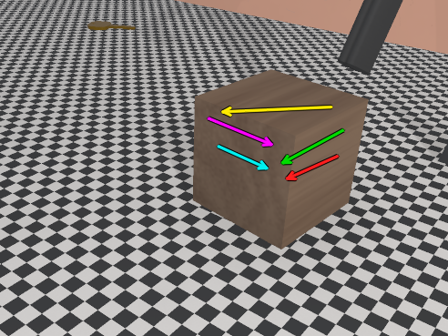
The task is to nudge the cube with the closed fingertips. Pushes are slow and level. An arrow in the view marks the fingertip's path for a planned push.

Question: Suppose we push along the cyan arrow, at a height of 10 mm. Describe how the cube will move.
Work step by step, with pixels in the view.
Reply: The push goes from (218, 146) to (266, 168).
In the view, it goes mostly right.
The center of mass is at (275, 152). Projected to the push's height, it's at (272, 187).
The push's line passes above the center of mass.
Pushing right, above the center of mass, turns it clockwise.
Answer: It slides, and turns clockwise by about 15° (seen from above).
